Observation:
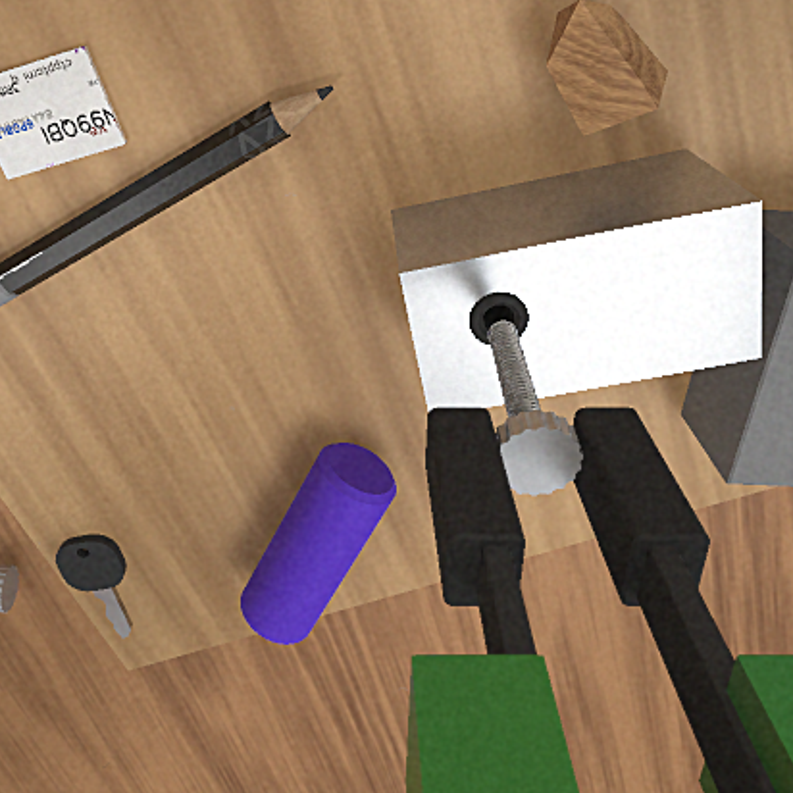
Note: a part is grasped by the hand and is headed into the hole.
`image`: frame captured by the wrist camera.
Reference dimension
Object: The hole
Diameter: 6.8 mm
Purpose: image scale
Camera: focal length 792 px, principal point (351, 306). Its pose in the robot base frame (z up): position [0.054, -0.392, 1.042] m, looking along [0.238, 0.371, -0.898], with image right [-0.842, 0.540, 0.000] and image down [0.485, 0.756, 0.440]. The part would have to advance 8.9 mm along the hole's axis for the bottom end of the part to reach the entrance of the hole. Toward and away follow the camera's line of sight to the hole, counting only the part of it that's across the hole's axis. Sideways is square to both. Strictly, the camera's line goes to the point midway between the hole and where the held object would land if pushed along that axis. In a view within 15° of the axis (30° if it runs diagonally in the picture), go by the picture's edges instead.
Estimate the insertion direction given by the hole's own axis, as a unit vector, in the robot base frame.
[0.00, 0.00, -1.00]

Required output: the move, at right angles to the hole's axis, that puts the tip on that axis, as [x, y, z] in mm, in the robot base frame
[0.2, 2.3, 0.0]

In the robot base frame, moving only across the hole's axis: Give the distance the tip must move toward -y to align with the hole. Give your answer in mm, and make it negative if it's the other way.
-2.3

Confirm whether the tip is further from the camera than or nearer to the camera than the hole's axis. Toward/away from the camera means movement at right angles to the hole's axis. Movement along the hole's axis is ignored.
nearer

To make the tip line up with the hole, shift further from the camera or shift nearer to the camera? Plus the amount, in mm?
2.3 mm further

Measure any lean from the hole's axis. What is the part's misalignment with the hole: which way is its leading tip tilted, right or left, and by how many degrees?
Right, 2.5 degrees

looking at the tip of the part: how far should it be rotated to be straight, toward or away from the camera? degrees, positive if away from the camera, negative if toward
+3.0°

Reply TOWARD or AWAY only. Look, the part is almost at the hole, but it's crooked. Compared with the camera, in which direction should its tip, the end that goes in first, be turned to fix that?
AWAY
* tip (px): (502, 332)
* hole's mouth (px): (499, 321)
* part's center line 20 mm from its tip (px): (518, 389)
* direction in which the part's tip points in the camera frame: [0.02, -0.50, 0.87]
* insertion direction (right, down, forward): [0.00, -0.44, 0.90]
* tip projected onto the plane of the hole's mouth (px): (495, 312)
